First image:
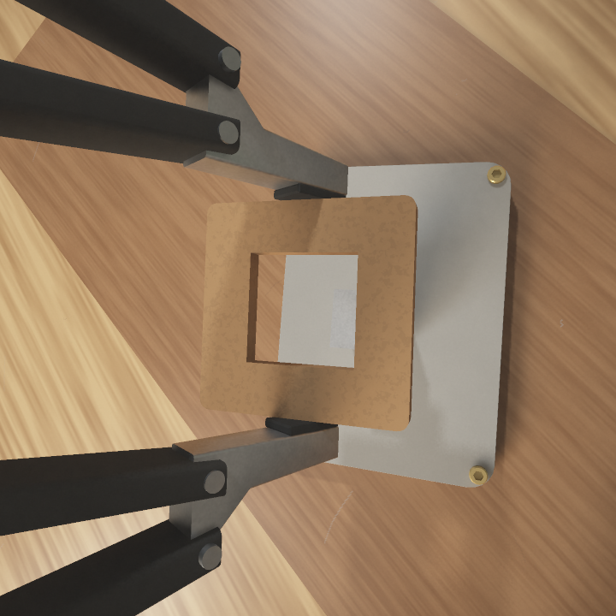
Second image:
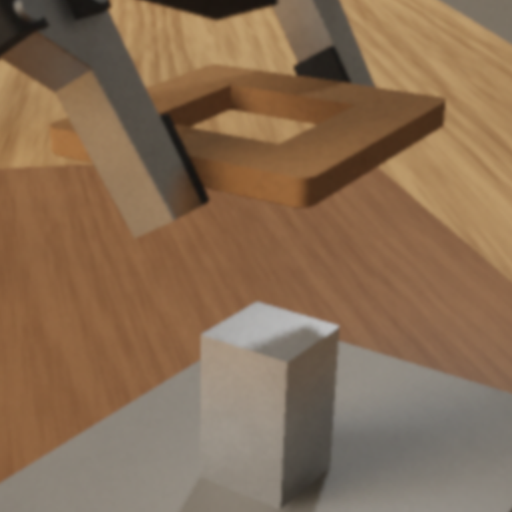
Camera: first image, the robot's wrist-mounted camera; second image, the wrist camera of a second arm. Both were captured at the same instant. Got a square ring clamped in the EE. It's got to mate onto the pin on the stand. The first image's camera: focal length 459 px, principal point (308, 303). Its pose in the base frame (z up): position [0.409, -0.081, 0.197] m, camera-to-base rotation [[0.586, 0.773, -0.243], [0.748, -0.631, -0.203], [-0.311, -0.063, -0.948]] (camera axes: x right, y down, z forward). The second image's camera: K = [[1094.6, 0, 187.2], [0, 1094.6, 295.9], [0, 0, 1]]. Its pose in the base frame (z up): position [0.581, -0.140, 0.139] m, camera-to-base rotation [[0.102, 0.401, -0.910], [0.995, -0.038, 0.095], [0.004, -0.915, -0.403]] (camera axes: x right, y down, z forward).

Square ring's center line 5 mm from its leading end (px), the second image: (252, 113)
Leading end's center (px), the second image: (252, 138)
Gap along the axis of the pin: 38.1 mm

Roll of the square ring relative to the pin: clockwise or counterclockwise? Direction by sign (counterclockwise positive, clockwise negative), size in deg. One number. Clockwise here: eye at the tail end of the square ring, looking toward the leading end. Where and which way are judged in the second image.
1.7

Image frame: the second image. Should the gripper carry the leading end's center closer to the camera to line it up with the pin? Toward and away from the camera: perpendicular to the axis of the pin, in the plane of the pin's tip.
Yes
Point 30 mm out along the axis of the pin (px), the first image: (338, 316)
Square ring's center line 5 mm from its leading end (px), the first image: (300, 309)

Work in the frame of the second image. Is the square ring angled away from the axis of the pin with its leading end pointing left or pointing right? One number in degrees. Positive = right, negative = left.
1.2

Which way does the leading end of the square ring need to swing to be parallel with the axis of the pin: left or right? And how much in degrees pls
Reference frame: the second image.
Left, 1.2°
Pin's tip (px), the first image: (360, 320)
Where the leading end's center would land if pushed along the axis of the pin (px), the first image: (341, 314)

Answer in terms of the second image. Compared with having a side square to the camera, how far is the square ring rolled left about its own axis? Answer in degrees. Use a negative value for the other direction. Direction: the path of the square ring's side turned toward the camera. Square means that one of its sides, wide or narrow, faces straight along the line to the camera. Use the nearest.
32.0
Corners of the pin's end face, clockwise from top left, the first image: (334, 288), (392, 292), (388, 352), (329, 347)
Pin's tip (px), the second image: (271, 330)
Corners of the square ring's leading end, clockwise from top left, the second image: (45, 153), (212, 86), (448, 124), (307, 211)
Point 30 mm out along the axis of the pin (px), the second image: (276, 187)
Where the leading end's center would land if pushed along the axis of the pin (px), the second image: (247, 319)
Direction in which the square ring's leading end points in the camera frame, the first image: [0.31, 0.02, 0.95]
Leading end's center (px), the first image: (306, 309)

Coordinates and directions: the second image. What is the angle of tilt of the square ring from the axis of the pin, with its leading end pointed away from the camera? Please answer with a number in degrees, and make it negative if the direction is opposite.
1.8
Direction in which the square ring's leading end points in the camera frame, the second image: [0.02, 0.90, 0.43]
